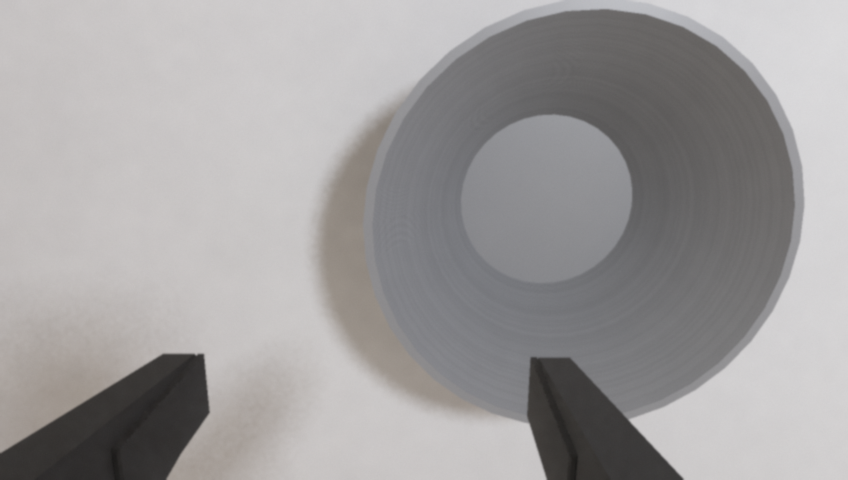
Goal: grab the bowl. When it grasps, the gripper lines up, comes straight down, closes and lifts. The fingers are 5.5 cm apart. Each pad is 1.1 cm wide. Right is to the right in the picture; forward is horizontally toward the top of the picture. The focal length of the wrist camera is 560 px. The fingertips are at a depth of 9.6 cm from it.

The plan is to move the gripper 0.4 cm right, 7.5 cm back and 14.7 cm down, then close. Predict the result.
A finger hits the bowl on the way in.

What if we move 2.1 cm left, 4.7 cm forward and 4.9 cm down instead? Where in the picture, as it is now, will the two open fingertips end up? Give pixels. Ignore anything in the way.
[178, 100] and [411, 102]

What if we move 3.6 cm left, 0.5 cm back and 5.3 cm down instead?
[151, 302] and [357, 304]

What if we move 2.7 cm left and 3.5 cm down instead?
[150, 308] and [385, 310]

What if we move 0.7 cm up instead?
[191, 404] and [535, 408]
